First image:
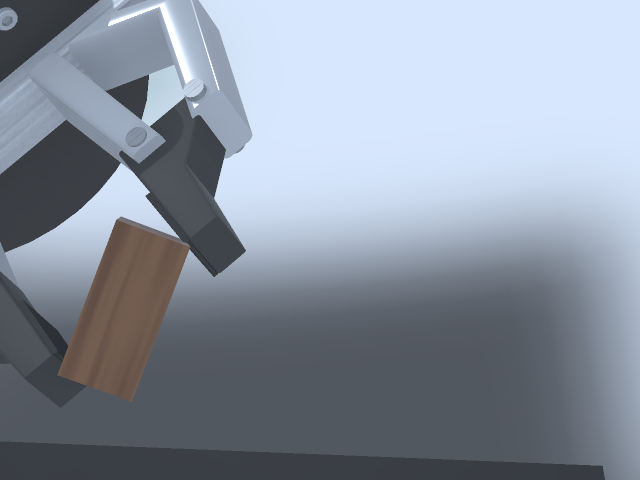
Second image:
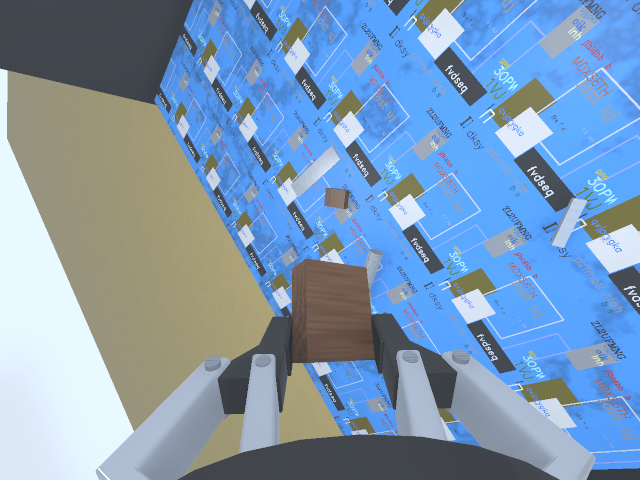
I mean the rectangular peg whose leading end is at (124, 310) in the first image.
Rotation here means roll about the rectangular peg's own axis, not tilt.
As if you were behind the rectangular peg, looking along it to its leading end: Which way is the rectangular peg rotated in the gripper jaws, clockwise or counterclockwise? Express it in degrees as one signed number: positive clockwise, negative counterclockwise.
29
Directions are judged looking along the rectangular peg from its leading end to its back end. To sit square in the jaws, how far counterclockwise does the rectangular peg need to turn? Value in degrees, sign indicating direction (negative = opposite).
-29
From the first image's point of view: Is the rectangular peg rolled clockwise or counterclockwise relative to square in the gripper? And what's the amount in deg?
29° counterclockwise
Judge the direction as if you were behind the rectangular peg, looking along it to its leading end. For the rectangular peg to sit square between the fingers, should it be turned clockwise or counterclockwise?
Counterclockwise
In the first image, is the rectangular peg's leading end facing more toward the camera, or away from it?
Toward
